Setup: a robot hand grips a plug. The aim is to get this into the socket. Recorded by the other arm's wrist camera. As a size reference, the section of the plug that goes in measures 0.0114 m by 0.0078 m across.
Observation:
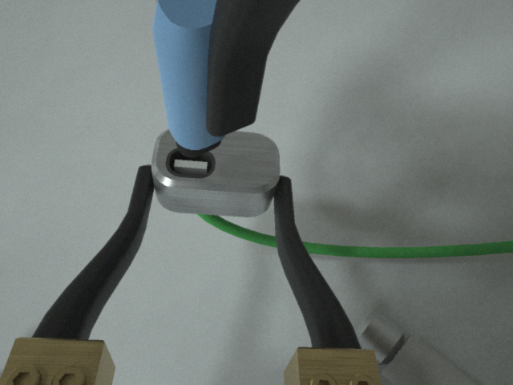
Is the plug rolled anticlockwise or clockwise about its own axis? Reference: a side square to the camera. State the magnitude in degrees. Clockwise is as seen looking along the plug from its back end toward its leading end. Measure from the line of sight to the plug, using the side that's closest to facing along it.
26.6° anticlockwise
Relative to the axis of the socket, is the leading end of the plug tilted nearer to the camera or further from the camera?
further
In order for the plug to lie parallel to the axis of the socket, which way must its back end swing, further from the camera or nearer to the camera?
further
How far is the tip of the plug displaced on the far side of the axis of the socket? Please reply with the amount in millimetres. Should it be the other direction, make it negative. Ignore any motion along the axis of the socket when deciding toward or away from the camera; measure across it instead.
-2.4
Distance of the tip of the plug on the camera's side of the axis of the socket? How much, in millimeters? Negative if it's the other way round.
2.4
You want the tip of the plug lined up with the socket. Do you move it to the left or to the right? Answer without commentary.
left
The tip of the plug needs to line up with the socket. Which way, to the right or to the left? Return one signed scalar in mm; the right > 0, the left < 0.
-2.2
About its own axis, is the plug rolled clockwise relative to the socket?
no
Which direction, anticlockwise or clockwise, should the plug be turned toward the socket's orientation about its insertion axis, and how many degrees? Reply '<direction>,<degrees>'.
clockwise,32.9
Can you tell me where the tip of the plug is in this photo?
[199, 140]
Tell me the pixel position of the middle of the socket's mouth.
[190, 162]
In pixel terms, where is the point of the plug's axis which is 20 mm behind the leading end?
[197, 93]
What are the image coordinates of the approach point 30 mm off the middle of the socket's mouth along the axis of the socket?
[189, 84]
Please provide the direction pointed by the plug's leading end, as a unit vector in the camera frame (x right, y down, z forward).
[-0.12, 0.39, 0.91]
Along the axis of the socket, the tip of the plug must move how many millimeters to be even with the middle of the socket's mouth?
13.2 mm
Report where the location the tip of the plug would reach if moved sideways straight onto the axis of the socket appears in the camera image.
[190, 133]
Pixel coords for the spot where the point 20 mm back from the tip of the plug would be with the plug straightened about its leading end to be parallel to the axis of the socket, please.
[199, 82]
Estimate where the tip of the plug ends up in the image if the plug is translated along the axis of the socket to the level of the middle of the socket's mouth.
[198, 169]
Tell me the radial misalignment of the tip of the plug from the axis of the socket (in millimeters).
3.3
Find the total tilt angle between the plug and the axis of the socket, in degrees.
8.8
